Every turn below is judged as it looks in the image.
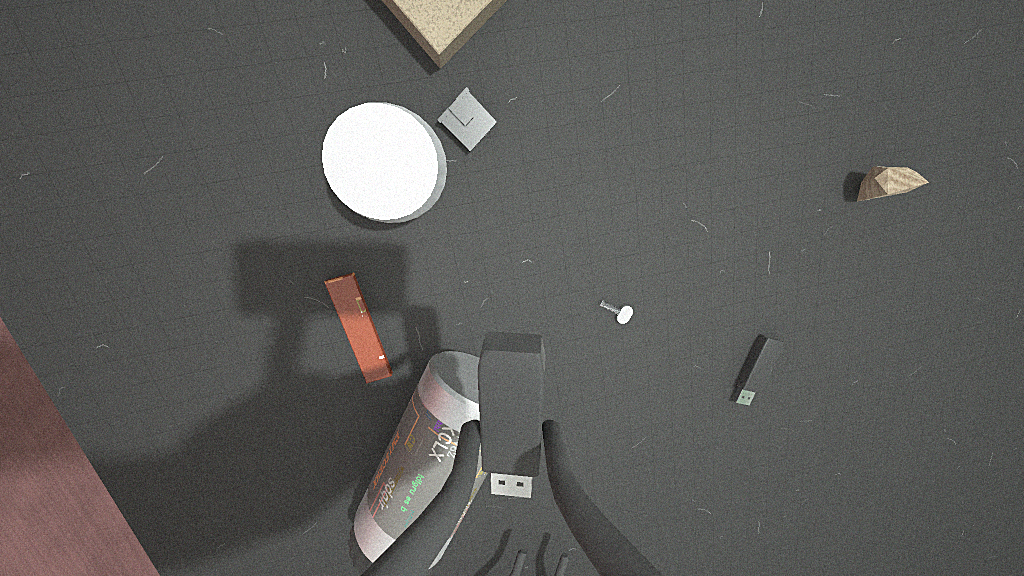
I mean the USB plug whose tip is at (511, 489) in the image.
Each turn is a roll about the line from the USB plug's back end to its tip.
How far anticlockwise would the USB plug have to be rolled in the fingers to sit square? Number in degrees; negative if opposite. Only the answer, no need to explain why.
6.2
